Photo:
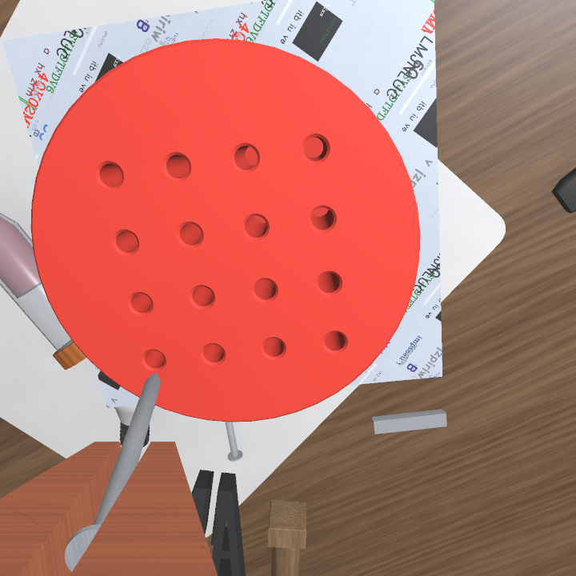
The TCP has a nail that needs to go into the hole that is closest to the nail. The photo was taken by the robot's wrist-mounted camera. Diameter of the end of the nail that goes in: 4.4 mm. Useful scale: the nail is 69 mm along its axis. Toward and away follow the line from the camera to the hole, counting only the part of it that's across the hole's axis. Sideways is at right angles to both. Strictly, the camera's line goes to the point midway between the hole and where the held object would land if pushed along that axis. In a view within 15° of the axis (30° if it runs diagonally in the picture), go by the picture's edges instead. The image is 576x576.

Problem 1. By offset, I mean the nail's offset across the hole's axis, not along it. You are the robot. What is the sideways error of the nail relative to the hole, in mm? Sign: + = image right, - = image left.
+2.7 mm
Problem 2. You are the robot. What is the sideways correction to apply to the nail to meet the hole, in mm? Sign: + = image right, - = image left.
-2.7 mm
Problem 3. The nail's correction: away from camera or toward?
Toward the camera.
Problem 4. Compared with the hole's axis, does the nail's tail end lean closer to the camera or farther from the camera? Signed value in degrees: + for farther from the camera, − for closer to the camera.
-10
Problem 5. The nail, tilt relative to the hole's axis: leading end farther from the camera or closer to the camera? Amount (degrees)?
10° farther
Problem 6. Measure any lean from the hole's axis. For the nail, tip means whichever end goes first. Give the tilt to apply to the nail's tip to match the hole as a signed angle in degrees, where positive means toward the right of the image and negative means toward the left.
+6°
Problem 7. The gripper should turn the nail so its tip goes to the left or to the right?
So the tip goes to the right.
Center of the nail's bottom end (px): (156, 373)
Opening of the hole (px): (153, 360)
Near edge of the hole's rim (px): (158, 353)
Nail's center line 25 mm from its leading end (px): (142, 414)
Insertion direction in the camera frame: [0.03, -0.31, 0.95]
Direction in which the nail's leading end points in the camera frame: [-0.15, -0.23, 0.96]
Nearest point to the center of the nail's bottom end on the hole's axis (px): (153, 360)
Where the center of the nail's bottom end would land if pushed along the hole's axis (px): (156, 373)
